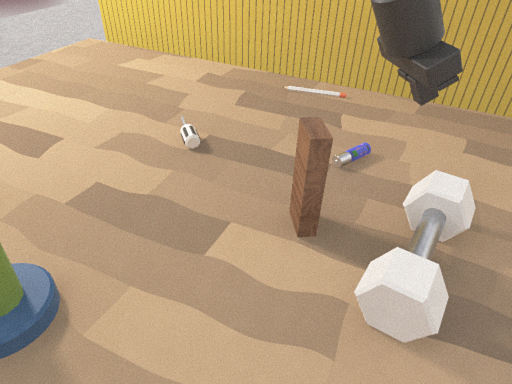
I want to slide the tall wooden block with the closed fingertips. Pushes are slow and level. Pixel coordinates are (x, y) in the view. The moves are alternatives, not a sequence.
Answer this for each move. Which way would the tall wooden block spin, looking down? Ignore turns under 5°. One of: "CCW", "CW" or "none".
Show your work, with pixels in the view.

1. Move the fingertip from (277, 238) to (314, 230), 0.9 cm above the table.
Center of mass: (308, 180)
Looking along the push, its line passes 2.2 cm right of the center of mass.
Pushing on the right turns it counterclockwise.
Answer: CCW

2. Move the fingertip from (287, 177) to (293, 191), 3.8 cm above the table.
Center of mass: (308, 180)
Looking along the push, its line passes 1.0 cm right of the center of mass.
Pushing on the right turns it counterclockwise.
Answer: CCW
